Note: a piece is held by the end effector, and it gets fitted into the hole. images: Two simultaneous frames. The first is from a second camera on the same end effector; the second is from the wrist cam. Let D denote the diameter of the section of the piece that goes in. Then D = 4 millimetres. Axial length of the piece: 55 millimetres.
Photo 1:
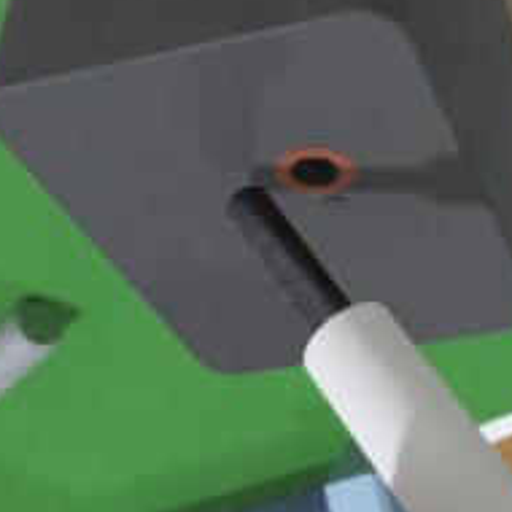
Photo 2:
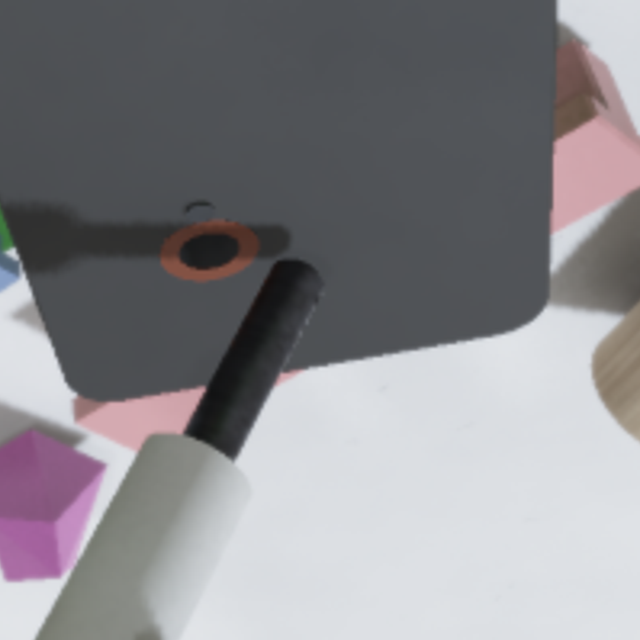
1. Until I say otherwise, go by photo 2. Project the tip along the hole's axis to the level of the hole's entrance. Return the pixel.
[294, 244]

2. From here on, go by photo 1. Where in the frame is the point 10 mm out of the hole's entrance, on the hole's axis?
[309, 267]

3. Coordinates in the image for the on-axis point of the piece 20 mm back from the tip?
[359, 356]

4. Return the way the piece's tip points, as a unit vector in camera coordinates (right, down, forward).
[-0.56, -0.57, 0.61]

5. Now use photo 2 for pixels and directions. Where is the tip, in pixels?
[301, 271]

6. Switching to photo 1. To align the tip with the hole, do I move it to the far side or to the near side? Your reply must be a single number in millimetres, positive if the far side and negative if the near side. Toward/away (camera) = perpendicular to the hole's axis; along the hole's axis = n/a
-1.4

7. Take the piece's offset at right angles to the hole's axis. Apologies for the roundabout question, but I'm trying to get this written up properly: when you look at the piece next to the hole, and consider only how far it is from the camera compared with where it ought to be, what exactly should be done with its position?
Move it closer to the camera

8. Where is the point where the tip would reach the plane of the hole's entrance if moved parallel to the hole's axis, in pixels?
[245, 176]

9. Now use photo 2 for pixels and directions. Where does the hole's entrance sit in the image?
[209, 250]

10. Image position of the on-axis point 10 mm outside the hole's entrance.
[231, 364]

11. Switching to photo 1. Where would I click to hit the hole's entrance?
[314, 171]

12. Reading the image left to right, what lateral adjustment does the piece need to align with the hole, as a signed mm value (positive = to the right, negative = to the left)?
+6.1 mm

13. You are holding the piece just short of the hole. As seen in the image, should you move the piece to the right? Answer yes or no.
Yes

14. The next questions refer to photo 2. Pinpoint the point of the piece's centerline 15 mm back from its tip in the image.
[215, 434]

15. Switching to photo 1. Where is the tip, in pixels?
[243, 199]

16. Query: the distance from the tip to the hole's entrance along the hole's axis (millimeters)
2.5

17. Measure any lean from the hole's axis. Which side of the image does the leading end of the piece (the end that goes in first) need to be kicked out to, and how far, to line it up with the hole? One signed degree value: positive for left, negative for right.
-31.3°

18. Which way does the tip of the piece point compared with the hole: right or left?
Left

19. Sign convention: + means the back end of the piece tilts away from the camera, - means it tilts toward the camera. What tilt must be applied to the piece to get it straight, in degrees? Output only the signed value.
+10.8

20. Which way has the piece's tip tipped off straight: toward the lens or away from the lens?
Away from the lens, by 10.8°.
